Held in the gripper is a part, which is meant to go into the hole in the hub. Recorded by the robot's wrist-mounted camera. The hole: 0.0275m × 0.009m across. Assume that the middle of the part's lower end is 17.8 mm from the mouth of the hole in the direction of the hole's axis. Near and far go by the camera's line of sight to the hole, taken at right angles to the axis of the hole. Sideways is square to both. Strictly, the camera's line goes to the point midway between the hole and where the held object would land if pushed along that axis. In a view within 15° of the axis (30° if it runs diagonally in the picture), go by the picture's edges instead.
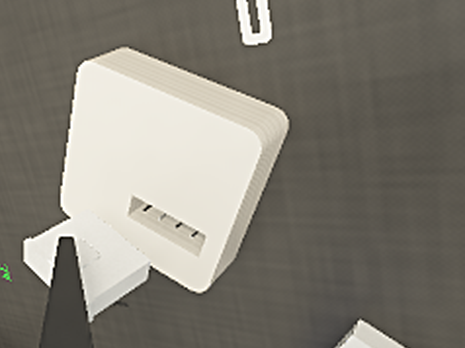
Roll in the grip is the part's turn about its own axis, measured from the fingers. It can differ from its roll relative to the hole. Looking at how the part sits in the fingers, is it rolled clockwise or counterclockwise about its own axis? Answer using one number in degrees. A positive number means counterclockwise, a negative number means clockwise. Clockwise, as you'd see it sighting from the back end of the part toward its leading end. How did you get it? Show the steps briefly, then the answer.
Across its leading end, its midline runs from [87, 217] to [149, 269]
Square in the fingers, that would run from [87, 223] to [150, 263]
So it's rolled about 10° clockwise
So: -10

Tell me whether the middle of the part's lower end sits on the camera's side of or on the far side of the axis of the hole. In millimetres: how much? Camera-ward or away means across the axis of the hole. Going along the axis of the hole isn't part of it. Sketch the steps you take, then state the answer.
Leading end at [117, 242], hole at [164, 225]
Gap along the axis ≈ 17.8 mm
Pushed straight in, it lands at [148, 217]
Its miss has a component of 7.4 px away from the camera
Scale that way ≈ 2.33 px/mm
Offset = 7.4 / 2.33 = 3.2 mm
So: far side, 3.2 mm

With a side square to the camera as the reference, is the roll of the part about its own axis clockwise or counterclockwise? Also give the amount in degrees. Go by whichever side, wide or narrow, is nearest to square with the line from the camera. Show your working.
Across its leading end, its midline runs from [87, 217] to [149, 269]
Square to the camera, that would run from [93, 204] to [141, 281]
So it's rolled about 32° counterclockwise
So: counterclockwise, 32°

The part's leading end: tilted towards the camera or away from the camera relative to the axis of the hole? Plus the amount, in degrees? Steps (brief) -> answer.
Leading end at [117, 242]
10 mm back along its center line: [92, 257]
If it were straight, that would be at [97, 258]
The difference has a component of 4.1 px away from the camera
At about 2.22 px/mm, that's 4.1 / 2.22 = 1.8 mm
Its back end leans asin(1.8 / 10) = 10° that way, so its leading end points towards the camera
So: towards, 10°
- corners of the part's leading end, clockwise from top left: [88, 208], [151, 260], [147, 279], [86, 227]
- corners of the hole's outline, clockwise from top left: [132, 194], [206, 235], [198, 257], [127, 216]
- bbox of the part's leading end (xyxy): [86, 208, 151, 279]
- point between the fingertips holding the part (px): [66, 268]
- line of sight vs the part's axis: 58°
